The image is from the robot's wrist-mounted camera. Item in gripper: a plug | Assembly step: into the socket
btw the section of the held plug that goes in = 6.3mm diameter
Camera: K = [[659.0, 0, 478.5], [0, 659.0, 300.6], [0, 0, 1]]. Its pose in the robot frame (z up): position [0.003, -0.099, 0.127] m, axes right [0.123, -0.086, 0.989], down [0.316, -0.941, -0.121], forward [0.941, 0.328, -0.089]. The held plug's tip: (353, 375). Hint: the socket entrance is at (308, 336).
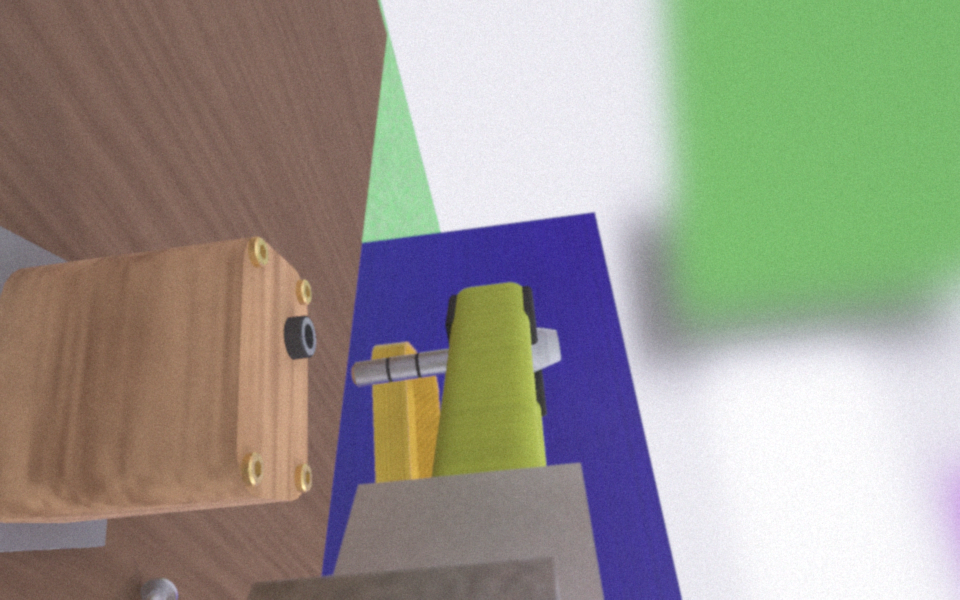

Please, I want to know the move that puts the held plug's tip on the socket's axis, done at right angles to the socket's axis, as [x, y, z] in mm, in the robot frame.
[-2.6, 11.0, 0.0]

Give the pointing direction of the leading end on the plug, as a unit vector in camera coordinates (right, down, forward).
[-0.99, 0.15, 0.04]

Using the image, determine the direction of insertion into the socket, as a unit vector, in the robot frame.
[0.00, 0.00, -1.00]

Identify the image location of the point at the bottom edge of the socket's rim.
(310, 349)

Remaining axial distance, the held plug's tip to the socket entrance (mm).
10.9 mm

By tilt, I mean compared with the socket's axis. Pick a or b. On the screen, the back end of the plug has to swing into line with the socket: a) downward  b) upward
a

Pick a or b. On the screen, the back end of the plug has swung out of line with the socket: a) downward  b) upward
b

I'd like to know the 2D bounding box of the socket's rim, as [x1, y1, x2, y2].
[304, 323, 313, 349]

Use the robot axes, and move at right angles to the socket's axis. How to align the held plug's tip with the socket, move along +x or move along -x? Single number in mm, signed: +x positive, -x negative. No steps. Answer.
-2.6

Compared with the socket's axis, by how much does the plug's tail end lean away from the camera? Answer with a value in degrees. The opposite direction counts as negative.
3

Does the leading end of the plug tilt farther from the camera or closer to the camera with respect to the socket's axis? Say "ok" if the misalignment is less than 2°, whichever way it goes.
Closer

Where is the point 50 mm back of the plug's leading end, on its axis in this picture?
(547, 346)

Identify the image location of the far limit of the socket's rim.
(313, 336)
